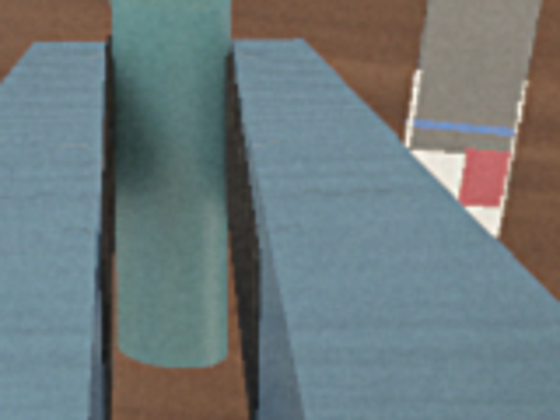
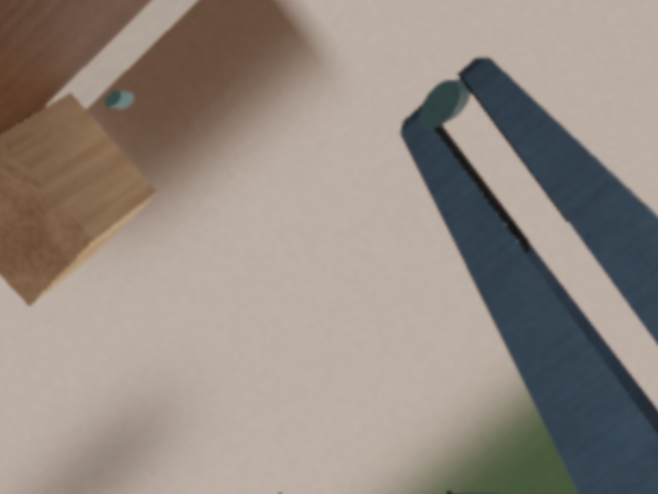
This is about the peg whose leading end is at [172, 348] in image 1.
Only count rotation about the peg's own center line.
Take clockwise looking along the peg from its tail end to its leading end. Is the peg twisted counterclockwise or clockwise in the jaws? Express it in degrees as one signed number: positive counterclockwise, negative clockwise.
-14
